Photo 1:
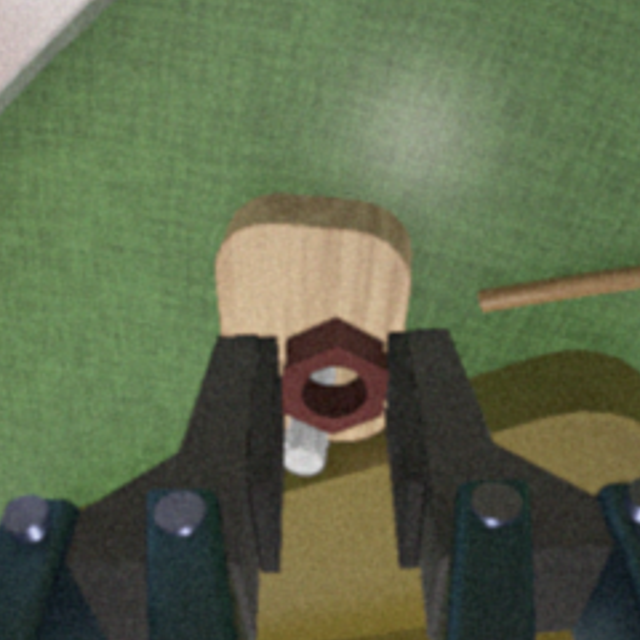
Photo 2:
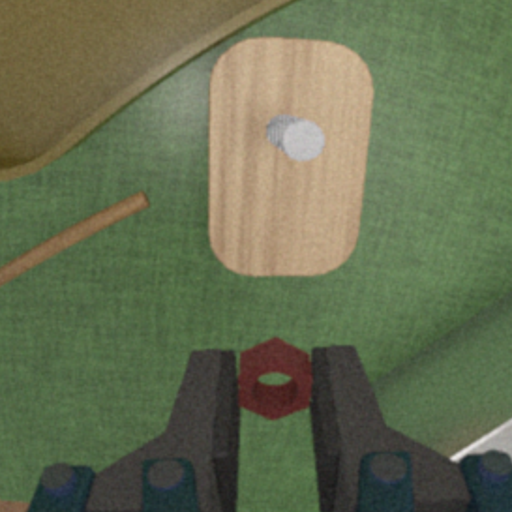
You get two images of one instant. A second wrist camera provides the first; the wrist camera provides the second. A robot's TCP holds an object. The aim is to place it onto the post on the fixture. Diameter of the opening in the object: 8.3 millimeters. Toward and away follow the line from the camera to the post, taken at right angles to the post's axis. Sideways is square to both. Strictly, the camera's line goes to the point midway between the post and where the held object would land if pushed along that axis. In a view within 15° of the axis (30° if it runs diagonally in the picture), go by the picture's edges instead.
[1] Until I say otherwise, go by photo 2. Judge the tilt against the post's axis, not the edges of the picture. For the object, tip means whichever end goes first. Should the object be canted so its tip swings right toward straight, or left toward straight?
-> Left

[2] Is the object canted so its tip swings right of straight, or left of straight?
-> Right

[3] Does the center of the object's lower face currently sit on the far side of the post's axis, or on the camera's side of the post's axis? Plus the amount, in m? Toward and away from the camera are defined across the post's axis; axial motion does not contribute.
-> far side, 0.033 m

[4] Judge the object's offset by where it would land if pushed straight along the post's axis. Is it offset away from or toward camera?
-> Away
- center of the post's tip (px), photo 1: [302, 462]
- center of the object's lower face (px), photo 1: [333, 360]
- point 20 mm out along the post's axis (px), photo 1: [287, 554]
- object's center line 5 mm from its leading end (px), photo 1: [334, 384]
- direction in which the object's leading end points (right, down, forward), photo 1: [-0.03, -0.72, 0.70]
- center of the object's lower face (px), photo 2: [274, 367]
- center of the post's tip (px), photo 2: [303, 140]
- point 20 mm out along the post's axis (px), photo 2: [331, 155]
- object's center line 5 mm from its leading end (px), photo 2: [274, 385]
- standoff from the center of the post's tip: 0.013 m
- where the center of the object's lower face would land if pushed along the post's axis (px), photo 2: [265, 335]
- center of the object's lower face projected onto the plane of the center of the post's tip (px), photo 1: [343, 298]

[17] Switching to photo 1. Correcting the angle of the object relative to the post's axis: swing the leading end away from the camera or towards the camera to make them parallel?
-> towards

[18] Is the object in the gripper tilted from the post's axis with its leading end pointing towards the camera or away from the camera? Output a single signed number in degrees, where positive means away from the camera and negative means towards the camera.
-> 7
